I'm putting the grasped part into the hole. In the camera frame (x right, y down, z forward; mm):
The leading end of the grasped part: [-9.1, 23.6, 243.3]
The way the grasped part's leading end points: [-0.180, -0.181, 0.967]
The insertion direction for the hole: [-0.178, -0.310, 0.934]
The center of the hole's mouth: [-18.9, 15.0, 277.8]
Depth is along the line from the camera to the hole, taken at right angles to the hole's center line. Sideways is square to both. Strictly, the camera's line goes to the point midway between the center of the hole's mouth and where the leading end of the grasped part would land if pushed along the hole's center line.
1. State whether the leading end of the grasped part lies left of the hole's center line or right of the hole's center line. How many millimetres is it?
right, 3.9 mm

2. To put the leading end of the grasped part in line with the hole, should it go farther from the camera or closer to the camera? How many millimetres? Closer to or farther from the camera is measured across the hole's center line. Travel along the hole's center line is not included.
farther, 1.7 mm

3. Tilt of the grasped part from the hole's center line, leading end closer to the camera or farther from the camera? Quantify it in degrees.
farther, 7 degrees

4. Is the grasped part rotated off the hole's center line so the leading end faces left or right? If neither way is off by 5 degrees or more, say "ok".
ok
